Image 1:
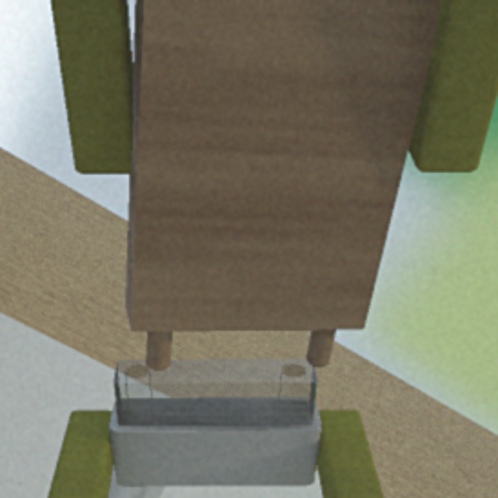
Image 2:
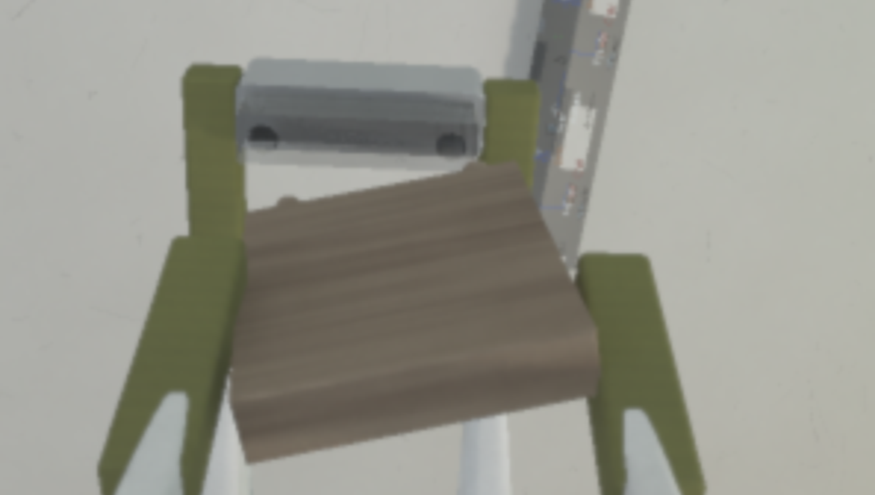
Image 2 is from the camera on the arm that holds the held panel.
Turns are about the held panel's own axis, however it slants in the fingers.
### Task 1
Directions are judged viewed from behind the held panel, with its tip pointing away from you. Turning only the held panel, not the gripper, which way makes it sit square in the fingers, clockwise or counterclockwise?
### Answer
clockwise
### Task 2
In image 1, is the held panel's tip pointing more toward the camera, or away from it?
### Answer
away
